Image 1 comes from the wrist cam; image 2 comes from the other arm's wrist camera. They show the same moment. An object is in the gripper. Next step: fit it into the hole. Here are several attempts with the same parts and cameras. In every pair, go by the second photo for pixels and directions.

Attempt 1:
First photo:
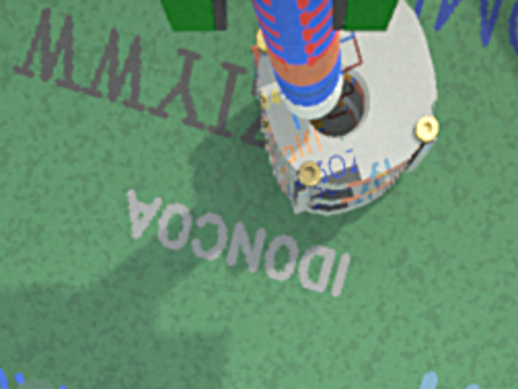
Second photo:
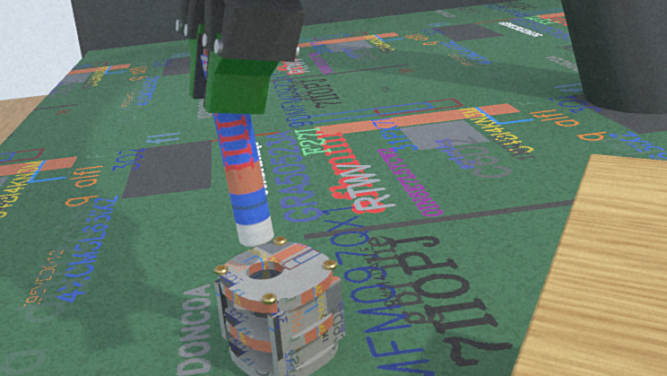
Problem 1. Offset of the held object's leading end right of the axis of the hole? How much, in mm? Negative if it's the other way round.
-1.5

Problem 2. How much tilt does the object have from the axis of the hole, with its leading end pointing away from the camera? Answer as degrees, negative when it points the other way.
-5

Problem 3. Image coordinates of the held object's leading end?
(257, 240)

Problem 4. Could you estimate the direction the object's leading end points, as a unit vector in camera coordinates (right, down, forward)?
[0.18, 0.96, 0.23]

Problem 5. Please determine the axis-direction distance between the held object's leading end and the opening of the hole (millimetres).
9.4 mm

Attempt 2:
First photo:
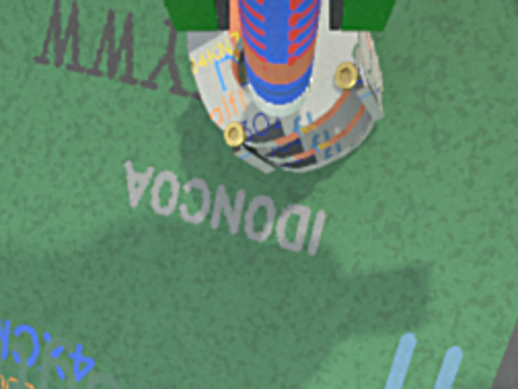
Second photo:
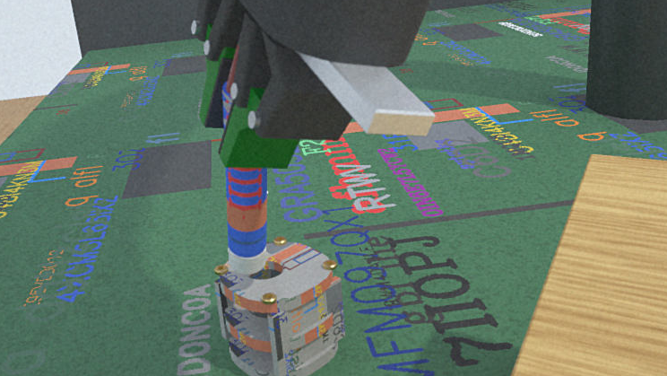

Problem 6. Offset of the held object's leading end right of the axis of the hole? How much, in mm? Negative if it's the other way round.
-6.2

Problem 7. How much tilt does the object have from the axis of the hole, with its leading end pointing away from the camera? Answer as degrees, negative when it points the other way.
17

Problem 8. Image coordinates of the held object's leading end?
(247, 261)

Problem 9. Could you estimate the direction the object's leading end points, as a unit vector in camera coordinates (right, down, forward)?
[-0.01, 0.81, 0.58]

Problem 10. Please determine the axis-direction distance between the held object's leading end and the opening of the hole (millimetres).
9.8 mm

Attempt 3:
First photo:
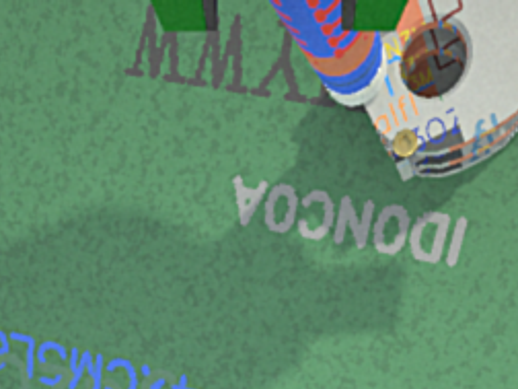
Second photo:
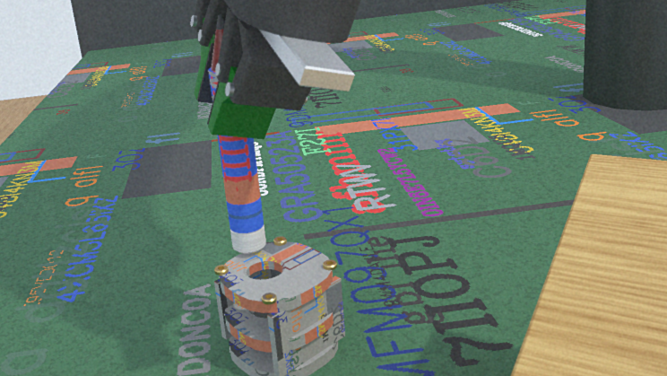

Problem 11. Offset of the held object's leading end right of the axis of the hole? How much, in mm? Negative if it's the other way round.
-4.9

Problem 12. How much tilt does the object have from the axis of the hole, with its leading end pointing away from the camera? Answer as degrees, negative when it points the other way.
0

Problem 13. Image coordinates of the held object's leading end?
(249, 246)

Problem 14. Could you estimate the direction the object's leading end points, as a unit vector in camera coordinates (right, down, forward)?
[0.11, 0.94, 0.31]

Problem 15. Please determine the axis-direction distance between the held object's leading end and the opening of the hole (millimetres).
1.9 mm

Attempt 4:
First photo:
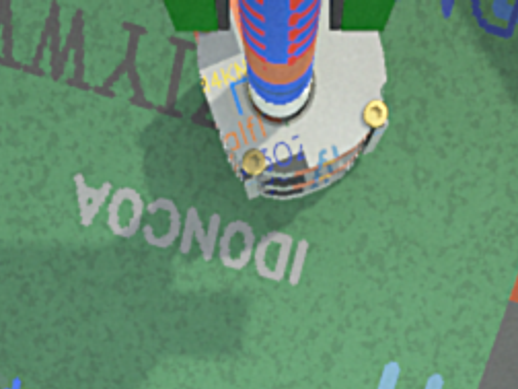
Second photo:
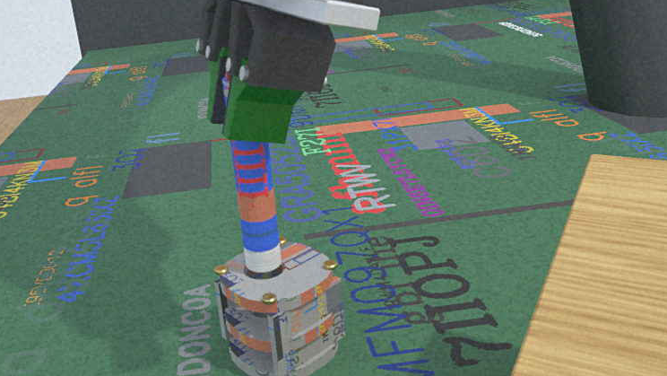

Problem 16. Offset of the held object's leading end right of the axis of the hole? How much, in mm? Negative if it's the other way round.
0.0

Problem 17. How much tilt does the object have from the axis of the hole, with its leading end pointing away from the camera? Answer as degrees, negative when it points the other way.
0

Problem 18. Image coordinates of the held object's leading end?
(263, 264)

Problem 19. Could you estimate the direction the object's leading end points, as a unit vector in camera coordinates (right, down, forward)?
[0.10, 0.94, 0.32]

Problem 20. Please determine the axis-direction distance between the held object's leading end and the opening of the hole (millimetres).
1.6 mm

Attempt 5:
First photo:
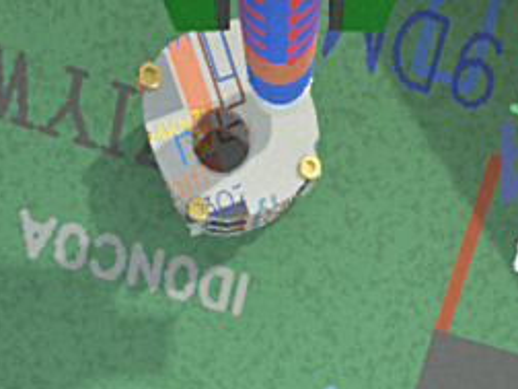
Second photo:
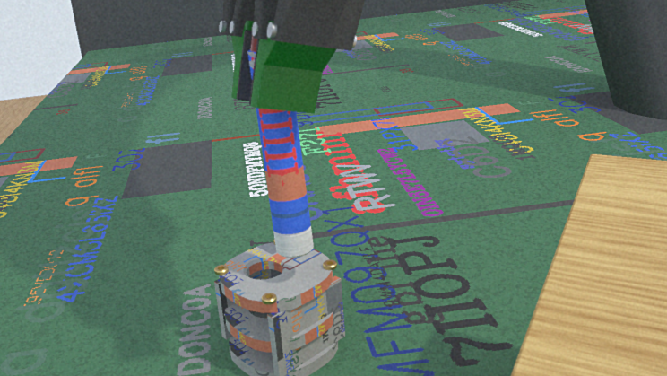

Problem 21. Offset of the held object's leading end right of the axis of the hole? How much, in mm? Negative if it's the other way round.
12.5

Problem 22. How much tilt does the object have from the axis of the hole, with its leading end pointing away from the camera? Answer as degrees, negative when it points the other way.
-6

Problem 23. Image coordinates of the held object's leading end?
(295, 250)

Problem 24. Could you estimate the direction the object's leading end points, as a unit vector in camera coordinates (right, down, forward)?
[0.14, 0.96, 0.22]

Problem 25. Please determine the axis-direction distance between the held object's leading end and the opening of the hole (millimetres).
11.7 mm
